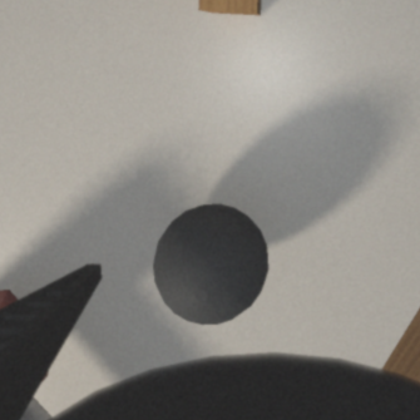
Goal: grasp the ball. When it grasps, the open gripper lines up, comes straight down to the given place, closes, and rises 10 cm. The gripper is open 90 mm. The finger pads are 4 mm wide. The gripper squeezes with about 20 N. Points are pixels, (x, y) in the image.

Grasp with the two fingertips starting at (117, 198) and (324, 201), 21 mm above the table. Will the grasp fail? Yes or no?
Yes
